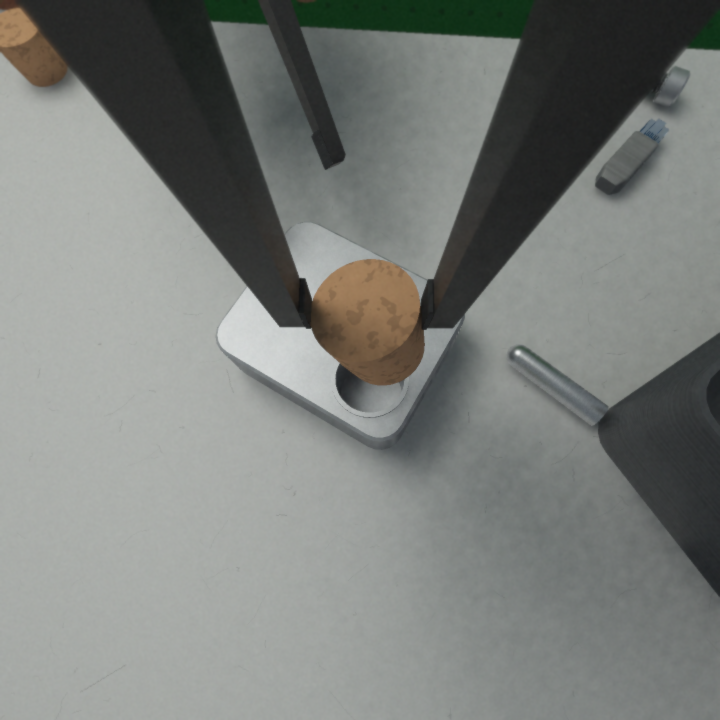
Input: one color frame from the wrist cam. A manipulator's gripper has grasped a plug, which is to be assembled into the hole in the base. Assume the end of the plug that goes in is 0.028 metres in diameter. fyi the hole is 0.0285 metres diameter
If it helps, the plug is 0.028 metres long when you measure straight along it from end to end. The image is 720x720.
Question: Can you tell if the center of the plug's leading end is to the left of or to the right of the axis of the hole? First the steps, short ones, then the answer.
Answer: Lower end at (384, 347), hole at (369, 378)
Gap along the axis ≈ 46.2 mm
Pushed straight in, it lands at (383, 383)
Its miss has a component of 14.2 px to the right
Scale that way ≈ 2.43 px/mm
Offset = 14.2 / 2.43 = 5.8 mm
Final answer: Right
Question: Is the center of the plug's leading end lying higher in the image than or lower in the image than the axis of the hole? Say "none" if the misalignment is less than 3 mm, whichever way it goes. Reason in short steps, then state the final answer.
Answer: Lower end at (384, 347), hole at (369, 378)
Gap along the axis ≈ 46.2 mm
Pushed straight in, it lands at (383, 383)
Its miss has a component of 5.2 px toward the bottom of the picture
Scale that way ≈ 2.35 px/mm
Offset = 5.2 / 2.35 = 2.2 mm
Final answer: none
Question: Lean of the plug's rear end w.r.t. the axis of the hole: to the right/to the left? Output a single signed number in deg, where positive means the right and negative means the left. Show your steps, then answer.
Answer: Lower end at (384, 347)
20 mm back along its center line: (370, 320)
If it were straight, that would be at (385, 323)
The difference has a component of 14.9 px to the left
At about 3.63 px/mm, that's 14.9 / 3.63 = 4.1 mm
Its rear end leans asin(4.1 / 20) = 12° that way, so its lower end points to the right
Final answer: -12
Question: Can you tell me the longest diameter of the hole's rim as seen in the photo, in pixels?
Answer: 69
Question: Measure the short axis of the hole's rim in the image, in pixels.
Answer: 66
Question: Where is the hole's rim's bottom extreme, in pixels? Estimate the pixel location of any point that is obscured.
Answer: (369, 412)
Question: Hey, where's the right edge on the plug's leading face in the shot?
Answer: (424, 343)
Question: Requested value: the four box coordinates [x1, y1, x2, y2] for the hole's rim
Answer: [335, 346, 404, 412]
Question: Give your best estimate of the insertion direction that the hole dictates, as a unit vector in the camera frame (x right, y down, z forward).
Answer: [0.02, 0.30, 0.95]
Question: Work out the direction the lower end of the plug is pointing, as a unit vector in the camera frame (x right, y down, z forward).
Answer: [0.23, 0.34, 0.91]
